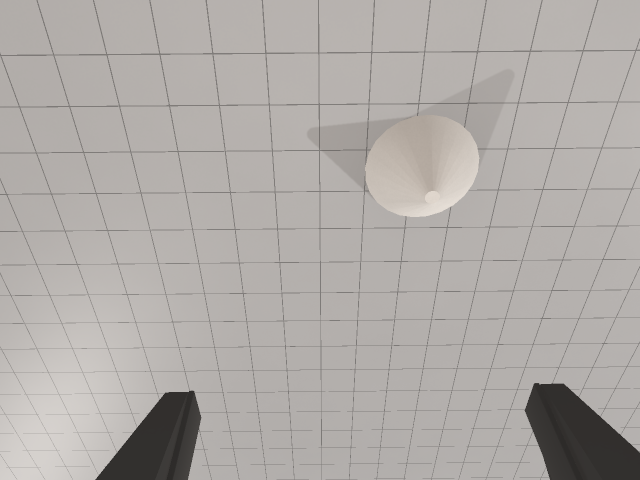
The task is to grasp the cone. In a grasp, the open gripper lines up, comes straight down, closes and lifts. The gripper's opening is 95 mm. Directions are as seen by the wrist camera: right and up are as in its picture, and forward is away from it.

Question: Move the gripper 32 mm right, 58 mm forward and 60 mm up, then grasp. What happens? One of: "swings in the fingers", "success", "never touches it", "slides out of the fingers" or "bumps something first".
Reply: slides out of the fingers

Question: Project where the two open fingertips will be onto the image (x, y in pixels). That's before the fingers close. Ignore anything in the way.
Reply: [311, 208] and [546, 202]

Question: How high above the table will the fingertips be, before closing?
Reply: 21 mm

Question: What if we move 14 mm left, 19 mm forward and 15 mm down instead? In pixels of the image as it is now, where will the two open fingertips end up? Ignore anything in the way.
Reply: [168, 432] and [460, 425]
